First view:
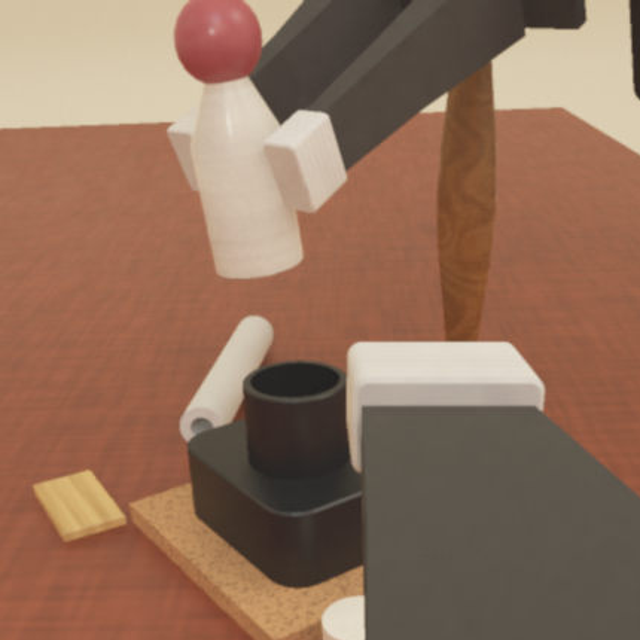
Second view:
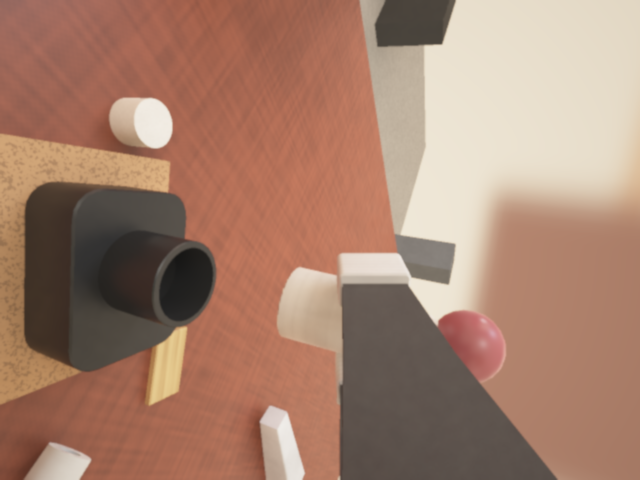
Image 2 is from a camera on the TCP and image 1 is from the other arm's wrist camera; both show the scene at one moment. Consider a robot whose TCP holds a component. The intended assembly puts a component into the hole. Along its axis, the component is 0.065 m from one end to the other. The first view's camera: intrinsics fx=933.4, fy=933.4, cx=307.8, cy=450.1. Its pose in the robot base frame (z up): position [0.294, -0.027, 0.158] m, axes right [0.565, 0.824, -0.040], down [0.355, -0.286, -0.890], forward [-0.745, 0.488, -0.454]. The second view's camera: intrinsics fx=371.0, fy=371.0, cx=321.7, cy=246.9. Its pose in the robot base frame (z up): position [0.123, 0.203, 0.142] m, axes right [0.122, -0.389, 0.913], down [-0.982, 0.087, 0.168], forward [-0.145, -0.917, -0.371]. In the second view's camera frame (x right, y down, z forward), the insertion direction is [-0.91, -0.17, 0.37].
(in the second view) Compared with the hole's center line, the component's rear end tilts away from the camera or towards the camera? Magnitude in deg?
7° away

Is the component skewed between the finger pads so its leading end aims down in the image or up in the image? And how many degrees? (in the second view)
5° up

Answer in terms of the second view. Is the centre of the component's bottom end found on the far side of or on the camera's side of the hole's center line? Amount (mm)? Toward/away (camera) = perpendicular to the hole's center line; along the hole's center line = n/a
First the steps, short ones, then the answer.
The second view: leading end at x=291, y=301, hole at x=188, y=284
The first view: leading end at x=259, y=264, hole at x=295, y=379
Let g be the gap along the axis, d the offset away from the second view's camera, and s the offset downward in the second view
s ≈ -3.0 mm
In the second view it looks 32.4 mm out along the axis: 0.77 g + 0.64 d + 0.01 s = 32.4
In the first view it looks -7.7 mm across the axis (right is positive): -0.97 d - 0.22 s = -7.7
Solving: g = 35.0 mm, d = 8.6 mm
Final answer: 8.6 mm to the far side

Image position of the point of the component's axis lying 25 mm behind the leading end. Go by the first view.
x=242, y=168

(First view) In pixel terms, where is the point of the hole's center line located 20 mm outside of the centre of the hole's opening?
x=291, y=312

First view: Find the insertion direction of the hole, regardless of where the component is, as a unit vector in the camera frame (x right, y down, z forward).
[0.04, 0.89, 0.45]

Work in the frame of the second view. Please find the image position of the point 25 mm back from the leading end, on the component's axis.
x=365, y=320

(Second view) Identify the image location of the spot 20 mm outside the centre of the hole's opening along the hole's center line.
x=236, y=297

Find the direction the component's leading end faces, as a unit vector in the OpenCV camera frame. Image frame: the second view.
[-0.95, -0.20, 0.26]

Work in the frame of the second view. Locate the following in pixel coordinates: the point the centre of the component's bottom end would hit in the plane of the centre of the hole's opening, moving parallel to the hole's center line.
x=206, y=280

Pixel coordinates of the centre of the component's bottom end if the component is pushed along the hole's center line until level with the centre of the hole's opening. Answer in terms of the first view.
x=267, y=387
